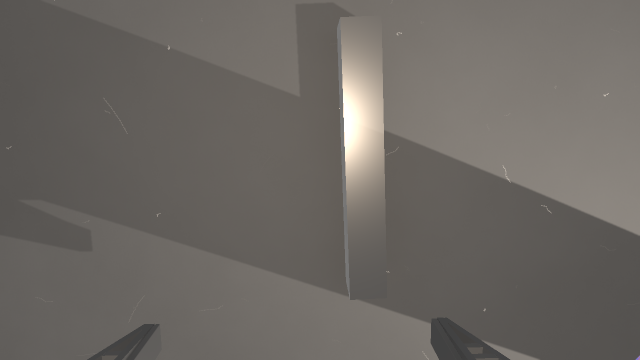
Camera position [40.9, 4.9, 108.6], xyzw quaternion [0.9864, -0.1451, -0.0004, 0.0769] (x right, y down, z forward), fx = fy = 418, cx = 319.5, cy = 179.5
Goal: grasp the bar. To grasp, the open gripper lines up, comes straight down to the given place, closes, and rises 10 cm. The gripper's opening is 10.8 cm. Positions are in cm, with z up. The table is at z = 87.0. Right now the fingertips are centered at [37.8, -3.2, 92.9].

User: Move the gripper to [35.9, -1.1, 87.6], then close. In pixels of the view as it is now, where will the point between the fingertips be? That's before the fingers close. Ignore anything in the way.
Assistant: [253, 255]

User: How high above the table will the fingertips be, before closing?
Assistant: 0.6 cm

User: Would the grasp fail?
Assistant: Yes

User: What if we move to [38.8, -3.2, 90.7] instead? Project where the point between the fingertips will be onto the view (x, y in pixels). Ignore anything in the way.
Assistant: [319, 302]
